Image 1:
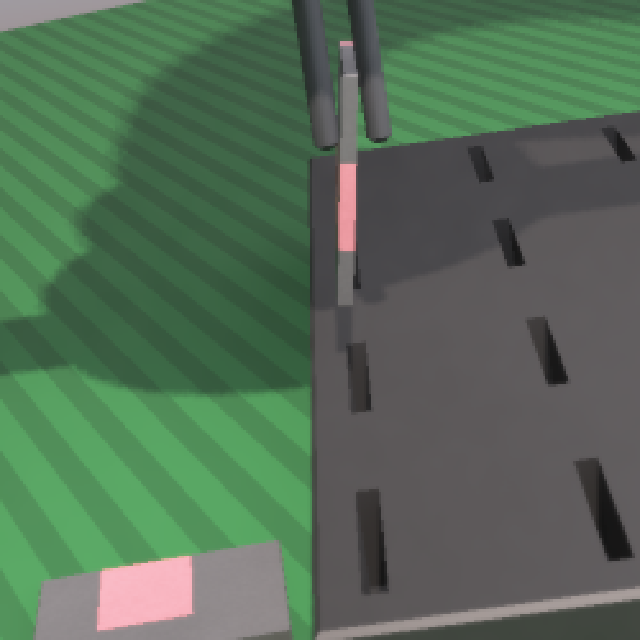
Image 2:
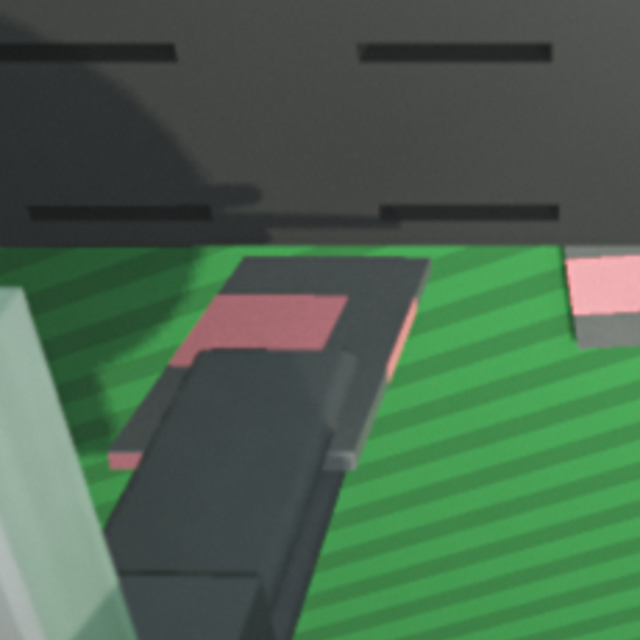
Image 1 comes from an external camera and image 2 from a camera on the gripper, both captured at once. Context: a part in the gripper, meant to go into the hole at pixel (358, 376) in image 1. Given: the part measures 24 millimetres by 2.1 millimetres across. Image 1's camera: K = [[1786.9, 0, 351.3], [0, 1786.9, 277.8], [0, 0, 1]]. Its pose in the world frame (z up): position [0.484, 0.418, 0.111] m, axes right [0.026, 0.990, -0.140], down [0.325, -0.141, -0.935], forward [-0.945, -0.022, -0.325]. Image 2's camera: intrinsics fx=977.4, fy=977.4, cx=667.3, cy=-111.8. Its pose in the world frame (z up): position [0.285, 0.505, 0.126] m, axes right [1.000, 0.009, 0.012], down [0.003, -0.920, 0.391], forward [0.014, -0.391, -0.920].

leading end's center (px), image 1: [343, 279]
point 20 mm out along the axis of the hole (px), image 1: [337, 236]
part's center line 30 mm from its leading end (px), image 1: [348, 71]
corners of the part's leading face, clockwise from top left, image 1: [334, 254], [349, 254], [353, 307], [337, 307]
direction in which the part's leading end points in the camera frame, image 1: [-0.02, 0.95, 0.31]
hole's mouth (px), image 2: [469, 212]
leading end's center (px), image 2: [338, 262]
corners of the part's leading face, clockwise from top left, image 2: [244, 254], [431, 255], [431, 270], [246, 268]
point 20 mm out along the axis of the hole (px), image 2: [439, 330]
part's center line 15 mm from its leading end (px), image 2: [295, 342]
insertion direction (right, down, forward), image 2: [-0.01, -0.39, 0.92]
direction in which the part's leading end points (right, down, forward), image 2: [0.00, -0.24, 0.97]
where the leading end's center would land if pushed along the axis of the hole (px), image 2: [357, 215]
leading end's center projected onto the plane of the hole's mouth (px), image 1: [352, 336]
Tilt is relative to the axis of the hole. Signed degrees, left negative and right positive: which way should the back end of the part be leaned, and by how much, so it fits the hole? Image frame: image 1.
-9°
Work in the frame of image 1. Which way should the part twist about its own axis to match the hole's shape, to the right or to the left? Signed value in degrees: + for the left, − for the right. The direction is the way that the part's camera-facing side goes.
0
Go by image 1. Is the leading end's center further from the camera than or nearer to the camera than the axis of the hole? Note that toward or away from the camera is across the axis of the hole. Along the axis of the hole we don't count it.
further
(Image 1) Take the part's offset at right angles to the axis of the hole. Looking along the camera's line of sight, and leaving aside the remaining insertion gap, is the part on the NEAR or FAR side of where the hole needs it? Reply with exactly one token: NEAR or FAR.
FAR
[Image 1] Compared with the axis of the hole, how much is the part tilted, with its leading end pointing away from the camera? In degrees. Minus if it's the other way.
-1
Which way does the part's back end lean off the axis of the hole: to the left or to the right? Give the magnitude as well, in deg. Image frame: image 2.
left, 4°
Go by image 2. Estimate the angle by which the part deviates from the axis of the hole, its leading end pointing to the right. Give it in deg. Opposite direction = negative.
+4
